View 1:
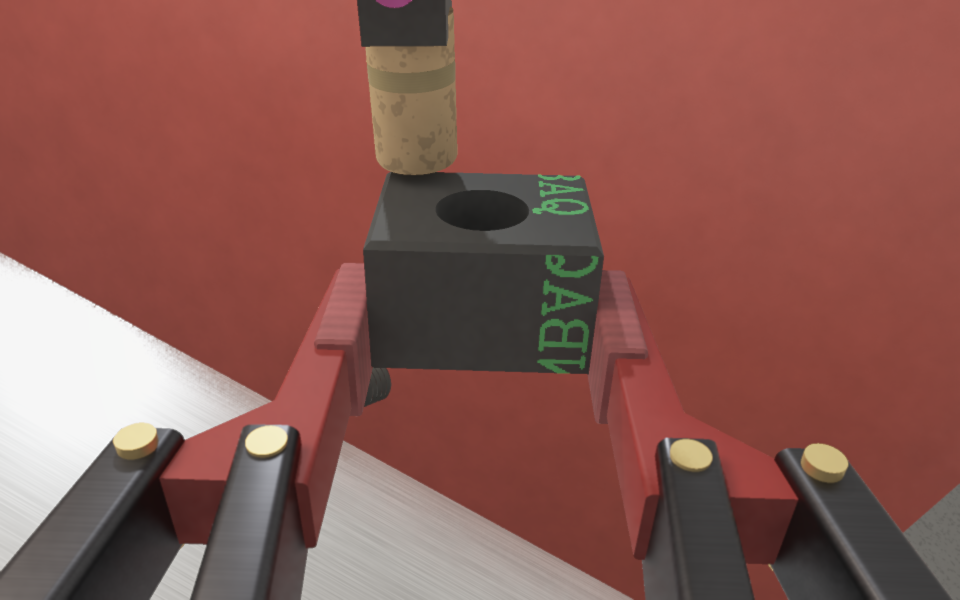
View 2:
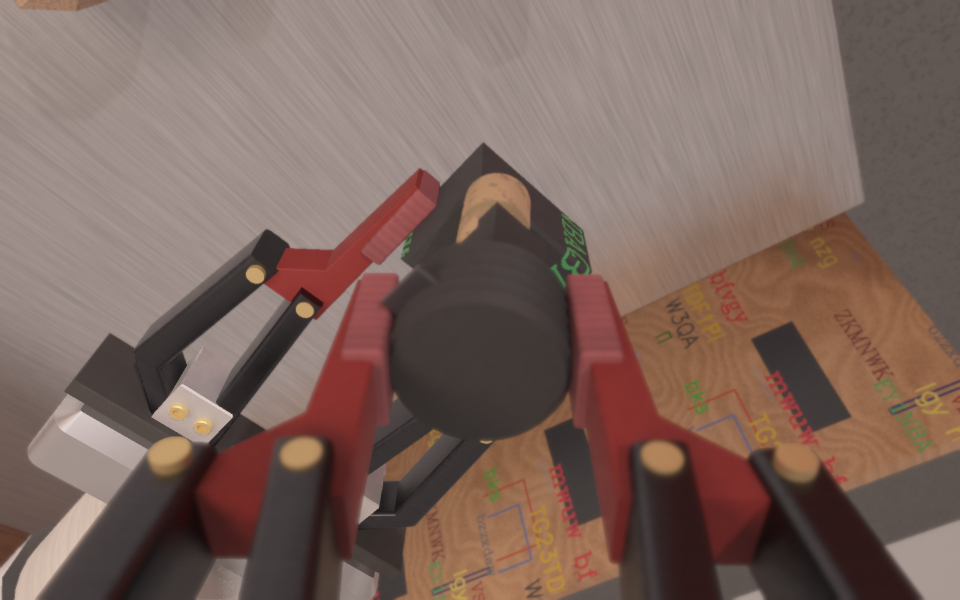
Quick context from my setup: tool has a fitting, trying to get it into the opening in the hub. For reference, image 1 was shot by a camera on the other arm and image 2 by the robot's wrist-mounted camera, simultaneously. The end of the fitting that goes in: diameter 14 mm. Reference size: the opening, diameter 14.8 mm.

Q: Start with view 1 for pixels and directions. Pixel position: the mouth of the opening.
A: (482, 209)

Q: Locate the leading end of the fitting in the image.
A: (417, 158)

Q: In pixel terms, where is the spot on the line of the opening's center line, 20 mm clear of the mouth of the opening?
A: (485, 81)

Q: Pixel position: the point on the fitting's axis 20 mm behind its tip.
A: (409, 39)

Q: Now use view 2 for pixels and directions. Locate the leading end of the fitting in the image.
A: (497, 202)

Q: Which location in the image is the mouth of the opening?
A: (490, 271)

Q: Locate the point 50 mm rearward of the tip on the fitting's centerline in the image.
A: (481, 339)

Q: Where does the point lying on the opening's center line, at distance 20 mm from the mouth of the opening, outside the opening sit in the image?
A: (490, 319)

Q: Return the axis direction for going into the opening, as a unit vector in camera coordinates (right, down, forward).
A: [0.03, -0.54, 0.84]

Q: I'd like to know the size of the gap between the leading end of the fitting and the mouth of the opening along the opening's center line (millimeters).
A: 2.4 mm

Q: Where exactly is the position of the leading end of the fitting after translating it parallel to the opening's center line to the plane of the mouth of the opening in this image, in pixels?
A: (497, 197)

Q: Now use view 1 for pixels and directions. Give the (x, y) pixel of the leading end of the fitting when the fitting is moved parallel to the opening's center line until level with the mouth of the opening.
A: (417, 170)

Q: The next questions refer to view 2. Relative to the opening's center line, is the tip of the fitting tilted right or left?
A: Right

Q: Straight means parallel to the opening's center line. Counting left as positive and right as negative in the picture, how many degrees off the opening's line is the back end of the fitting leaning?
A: 3°

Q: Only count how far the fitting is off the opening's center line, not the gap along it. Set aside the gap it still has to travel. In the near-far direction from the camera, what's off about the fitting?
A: It's too near the camera.

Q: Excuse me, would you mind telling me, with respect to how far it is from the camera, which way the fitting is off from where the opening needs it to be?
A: Too near the camera

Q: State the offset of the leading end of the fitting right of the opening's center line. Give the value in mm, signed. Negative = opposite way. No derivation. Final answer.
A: 1.4

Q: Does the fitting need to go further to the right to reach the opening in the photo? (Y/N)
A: N
